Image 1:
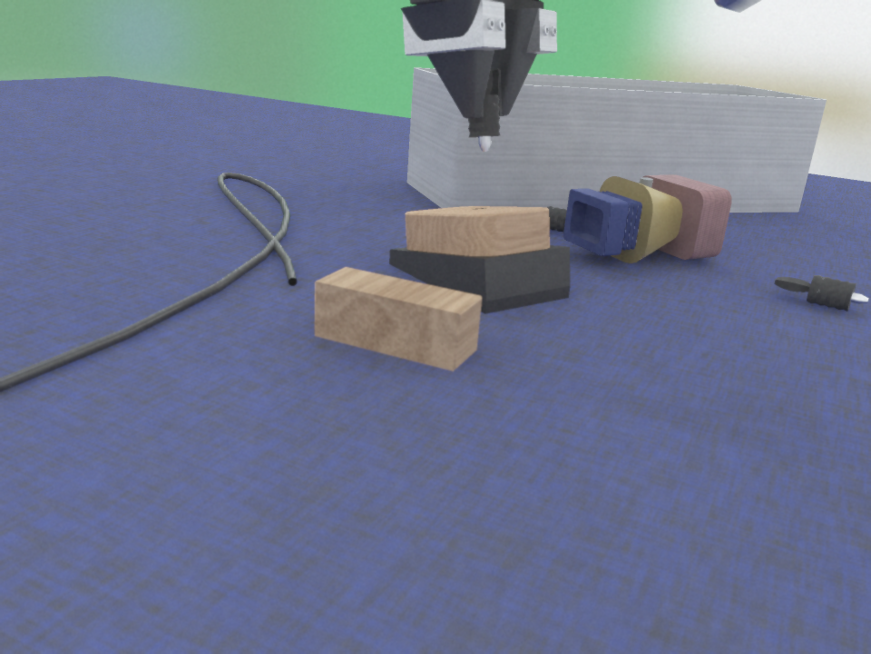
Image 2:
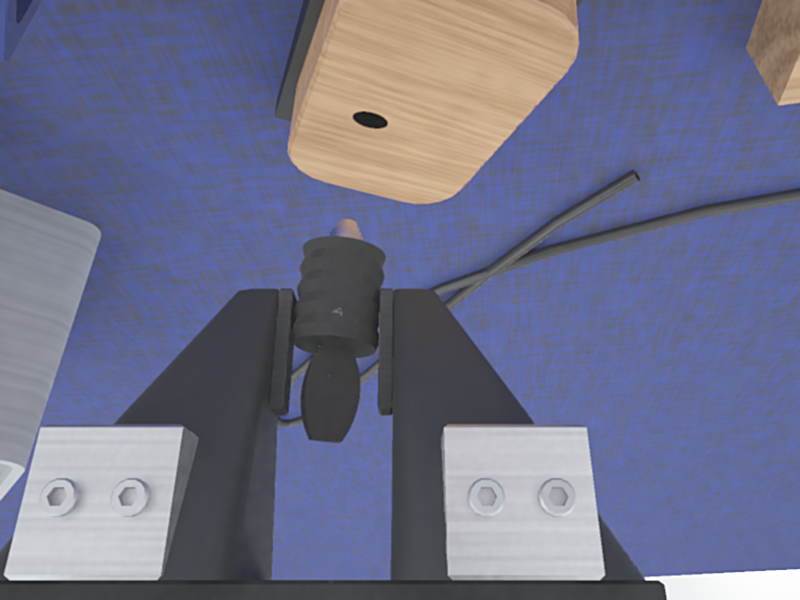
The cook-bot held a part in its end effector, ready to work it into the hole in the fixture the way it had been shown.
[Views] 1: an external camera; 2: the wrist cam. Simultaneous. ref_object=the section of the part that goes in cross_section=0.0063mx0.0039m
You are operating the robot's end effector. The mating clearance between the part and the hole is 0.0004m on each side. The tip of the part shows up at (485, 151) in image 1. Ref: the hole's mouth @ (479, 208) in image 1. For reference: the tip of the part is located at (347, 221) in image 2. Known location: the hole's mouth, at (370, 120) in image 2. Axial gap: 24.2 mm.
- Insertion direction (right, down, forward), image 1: [0.05, 0.98, 0.21]
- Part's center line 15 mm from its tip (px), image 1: (483, 115)

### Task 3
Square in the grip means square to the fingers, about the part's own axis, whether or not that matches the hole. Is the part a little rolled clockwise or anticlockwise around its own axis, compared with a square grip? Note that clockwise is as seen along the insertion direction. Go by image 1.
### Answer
Clockwise

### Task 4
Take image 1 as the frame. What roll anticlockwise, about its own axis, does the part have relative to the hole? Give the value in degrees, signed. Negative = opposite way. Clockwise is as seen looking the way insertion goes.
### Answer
1
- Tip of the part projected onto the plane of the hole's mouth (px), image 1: (487, 208)
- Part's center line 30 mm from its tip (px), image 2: (330, 390)
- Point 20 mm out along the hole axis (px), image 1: (477, 161)
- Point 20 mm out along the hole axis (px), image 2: (362, 209)
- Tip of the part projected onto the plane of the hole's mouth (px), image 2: (359, 110)

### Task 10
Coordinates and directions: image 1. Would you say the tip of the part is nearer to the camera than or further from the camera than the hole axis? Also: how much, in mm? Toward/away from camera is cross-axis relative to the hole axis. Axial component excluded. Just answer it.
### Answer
Further, 0.4 mm

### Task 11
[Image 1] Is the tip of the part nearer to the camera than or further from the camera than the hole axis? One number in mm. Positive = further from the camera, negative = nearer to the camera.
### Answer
0.4

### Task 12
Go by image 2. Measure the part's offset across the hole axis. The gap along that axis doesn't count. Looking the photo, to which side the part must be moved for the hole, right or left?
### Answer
Right
